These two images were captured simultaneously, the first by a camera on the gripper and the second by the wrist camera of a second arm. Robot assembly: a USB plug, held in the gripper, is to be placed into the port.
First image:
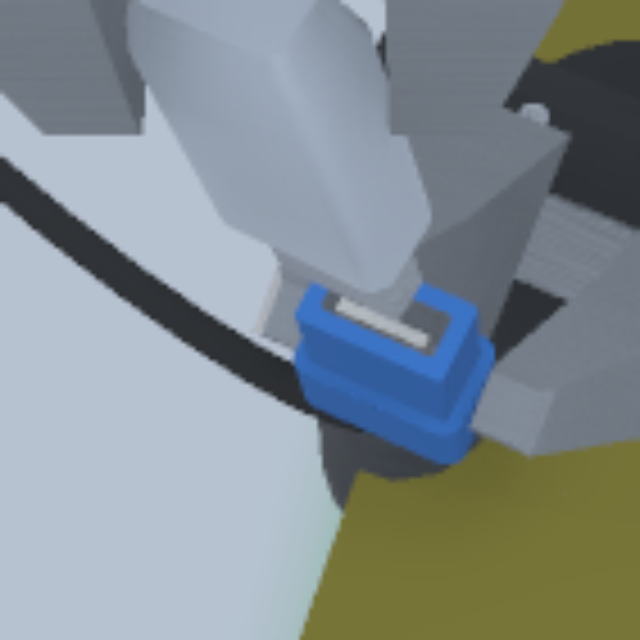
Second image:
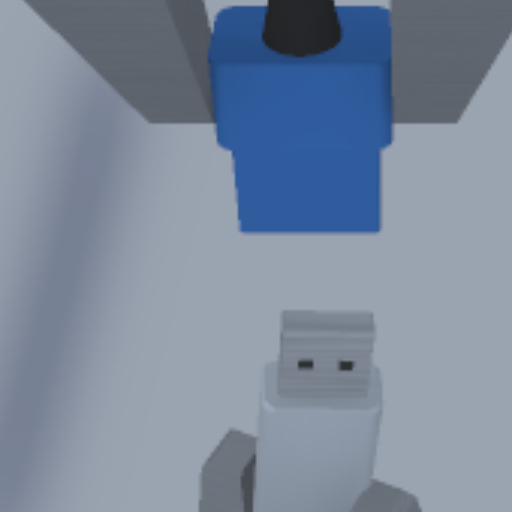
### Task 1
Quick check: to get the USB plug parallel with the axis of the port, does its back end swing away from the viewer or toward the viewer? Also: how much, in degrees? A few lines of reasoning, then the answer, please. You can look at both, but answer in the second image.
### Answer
Tip at (328, 322)
30 mm back along its center line: (313, 469)
If it were straight, that would be at (335, 471)
The difference has a component of 2.5 px away from the viewer
At about 5.53 px/mm, that's 2.5 / 5.53 = 0.5 mm
Its back end leans asin(0.5 / 30) = 1° that way, so its tip points toward the viewer
Final answer: Toward, 1°
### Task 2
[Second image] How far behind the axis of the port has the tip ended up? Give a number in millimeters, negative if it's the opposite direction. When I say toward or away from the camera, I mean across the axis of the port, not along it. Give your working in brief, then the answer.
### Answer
The second image: tip at (328, 322), port at (311, 209)
The first image: tip at (351, 273), port at (386, 312)
Let g be the gap along the axis, d the offset away from the second image's camera, and s the offset to the right in the second image
s ≈ 1.4 mm
In the second image it looks 14.8 mm out along the axis: 0.77 g - 0.64 d = 14.8
In the first image it looks -2.4 mm across the axis (right is positive): -0.65 d + 0.76 s = -2.4
Solving: g = 23.7 mm, d = 5.3 mm
Final answer: 5.3
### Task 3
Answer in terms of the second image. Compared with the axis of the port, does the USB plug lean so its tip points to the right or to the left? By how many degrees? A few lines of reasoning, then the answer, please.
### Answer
Tip at (328, 322)
30 mm back along its center line: (313, 469)
If it were straight, that would be at (335, 471)
The difference has a component of 22.3 px to the left
At about 6.96 px/mm, that's 22.3 / 6.96 = 3.2 mm
Its back end leans asin(3.2 / 30) = 6° that way, so its tip points to the right
Final answer: Right, 6°
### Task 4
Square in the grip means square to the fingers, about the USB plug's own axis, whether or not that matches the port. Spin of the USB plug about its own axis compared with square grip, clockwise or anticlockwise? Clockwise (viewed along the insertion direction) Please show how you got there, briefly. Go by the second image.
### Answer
Across its tip, its midline runs from (282, 321) to (374, 323)
Square in the fingers, that would run from (288, 304) to (369, 340)
So it's rolled about 30° clockwise
Final answer: Clockwise
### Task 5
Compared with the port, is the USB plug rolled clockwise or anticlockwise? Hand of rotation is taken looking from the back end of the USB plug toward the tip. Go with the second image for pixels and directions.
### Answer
Clockwise
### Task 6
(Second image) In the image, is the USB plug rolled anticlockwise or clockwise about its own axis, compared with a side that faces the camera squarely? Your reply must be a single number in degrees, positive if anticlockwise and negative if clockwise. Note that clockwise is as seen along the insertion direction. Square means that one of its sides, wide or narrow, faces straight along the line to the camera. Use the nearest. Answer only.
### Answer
-6
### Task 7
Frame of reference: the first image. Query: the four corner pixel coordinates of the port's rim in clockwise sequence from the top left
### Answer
(340, 267), (453, 316), (432, 357), (319, 307)
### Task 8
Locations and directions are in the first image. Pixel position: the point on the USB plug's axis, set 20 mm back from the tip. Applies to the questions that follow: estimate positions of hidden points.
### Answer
(305, 170)
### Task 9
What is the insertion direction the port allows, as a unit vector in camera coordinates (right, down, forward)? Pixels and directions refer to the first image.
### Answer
[0.06, 0.42, 0.91]
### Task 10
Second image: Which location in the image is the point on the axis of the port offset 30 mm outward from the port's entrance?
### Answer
(321, 385)
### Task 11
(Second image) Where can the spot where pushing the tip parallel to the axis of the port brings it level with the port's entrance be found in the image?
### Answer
(321, 180)
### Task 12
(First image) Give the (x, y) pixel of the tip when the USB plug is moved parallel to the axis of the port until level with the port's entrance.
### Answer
(370, 362)
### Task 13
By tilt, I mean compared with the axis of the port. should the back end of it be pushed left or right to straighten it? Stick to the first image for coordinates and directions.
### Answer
right
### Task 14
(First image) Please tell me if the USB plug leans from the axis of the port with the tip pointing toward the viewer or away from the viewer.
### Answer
Toward
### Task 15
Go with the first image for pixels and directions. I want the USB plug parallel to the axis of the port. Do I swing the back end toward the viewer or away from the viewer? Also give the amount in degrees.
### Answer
Toward, 3°
